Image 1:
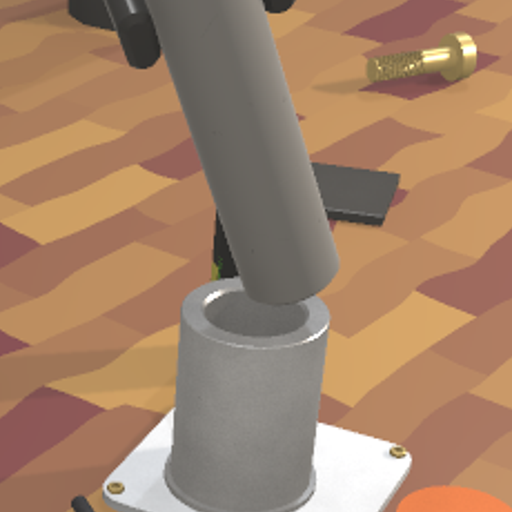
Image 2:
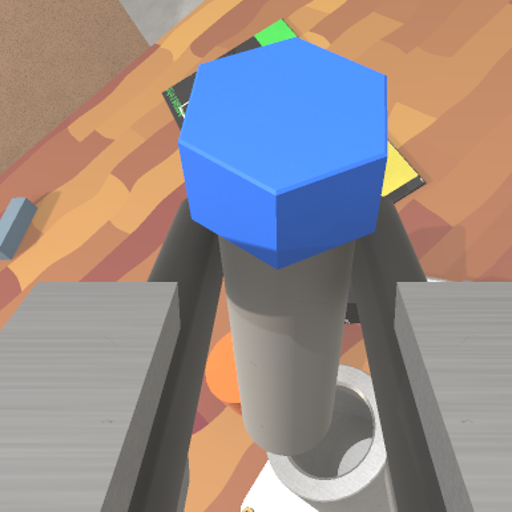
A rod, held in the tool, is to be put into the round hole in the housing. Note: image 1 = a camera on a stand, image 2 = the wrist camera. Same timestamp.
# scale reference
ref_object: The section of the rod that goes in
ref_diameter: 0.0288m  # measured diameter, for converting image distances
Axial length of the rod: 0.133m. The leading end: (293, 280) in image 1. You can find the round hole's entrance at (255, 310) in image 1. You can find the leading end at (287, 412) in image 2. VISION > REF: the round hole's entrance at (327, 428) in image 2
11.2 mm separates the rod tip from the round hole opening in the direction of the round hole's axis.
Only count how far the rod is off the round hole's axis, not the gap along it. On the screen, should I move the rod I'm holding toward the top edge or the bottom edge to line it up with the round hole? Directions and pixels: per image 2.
bottom
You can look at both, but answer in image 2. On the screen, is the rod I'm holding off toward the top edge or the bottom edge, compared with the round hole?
top
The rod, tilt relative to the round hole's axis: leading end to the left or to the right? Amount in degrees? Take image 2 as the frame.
left, 21°
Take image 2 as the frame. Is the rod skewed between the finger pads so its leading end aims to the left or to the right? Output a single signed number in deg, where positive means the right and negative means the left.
0
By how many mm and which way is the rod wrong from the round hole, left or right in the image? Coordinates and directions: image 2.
10 mm left
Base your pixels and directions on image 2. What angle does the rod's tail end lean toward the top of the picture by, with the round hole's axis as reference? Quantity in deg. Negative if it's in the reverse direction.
1
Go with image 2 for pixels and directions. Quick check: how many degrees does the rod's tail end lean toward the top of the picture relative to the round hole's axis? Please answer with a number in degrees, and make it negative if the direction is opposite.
1
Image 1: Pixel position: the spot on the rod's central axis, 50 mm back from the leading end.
(246, 134)
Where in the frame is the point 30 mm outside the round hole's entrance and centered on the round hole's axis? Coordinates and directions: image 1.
(263, 219)
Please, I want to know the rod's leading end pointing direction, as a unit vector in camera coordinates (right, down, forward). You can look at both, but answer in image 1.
[0.37, 0.73, 0.58]
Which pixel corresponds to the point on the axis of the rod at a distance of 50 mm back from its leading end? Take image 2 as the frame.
(287, 338)
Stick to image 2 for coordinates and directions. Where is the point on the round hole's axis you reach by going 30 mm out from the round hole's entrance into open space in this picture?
(295, 394)
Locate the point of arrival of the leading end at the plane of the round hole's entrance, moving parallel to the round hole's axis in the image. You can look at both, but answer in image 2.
(299, 423)
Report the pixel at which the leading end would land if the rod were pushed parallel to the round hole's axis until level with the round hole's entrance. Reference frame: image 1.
(289, 313)
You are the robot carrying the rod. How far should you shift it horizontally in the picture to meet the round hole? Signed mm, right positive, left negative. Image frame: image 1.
-10 mm
